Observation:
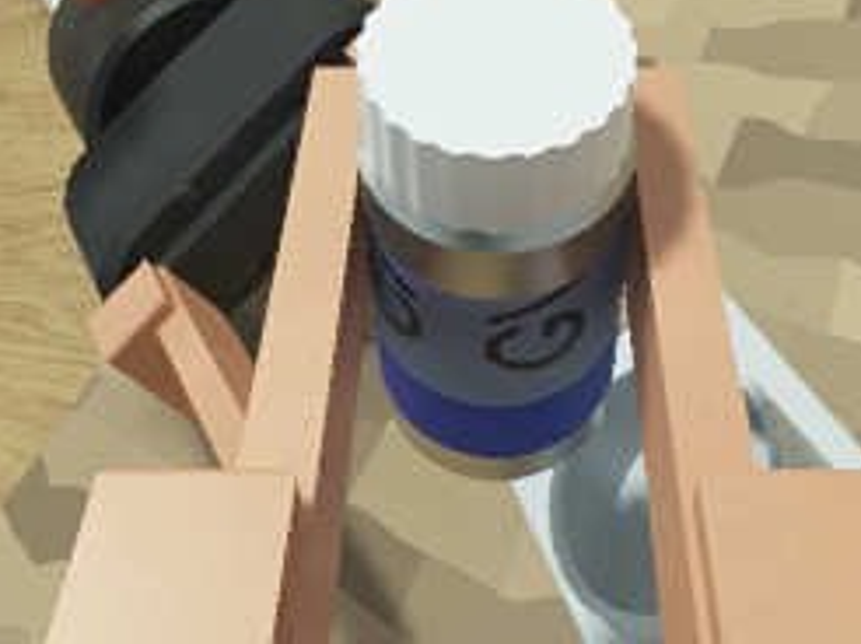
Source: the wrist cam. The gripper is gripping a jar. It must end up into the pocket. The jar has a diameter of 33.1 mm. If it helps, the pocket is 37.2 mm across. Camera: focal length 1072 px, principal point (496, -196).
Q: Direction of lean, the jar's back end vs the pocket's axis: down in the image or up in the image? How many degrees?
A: Up, 24°
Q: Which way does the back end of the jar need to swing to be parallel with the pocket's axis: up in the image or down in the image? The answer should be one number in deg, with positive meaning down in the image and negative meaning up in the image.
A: 24
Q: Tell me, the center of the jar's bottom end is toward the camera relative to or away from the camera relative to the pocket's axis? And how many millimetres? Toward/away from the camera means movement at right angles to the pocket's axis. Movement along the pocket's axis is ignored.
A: Away, 3.5 mm
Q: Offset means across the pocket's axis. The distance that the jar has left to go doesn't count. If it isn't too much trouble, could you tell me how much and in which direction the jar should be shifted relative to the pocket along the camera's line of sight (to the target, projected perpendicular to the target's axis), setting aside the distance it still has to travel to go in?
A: 3.5 mm toward the camera
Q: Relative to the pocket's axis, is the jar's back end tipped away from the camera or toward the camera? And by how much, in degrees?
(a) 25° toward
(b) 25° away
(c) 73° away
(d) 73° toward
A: a
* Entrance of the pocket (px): (658, 474)
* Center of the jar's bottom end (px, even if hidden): (497, 366)
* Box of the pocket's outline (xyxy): [558, 355, 769, 615]
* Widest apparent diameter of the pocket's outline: 264 px
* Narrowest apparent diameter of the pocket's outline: 205 px
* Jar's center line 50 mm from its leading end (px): (497, 122)
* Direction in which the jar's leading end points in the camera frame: [0.00, 0.85, 0.52]
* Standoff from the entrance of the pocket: 36.8 mm
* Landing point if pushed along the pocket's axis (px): (628, 486)
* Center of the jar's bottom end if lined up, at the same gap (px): (529, 352)
